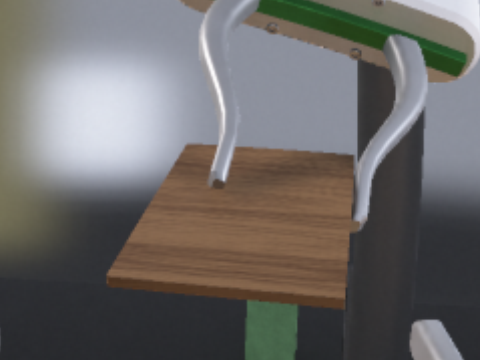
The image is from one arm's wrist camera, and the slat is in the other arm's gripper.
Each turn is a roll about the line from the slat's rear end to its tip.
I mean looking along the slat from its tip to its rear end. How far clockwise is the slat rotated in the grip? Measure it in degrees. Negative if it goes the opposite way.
-15
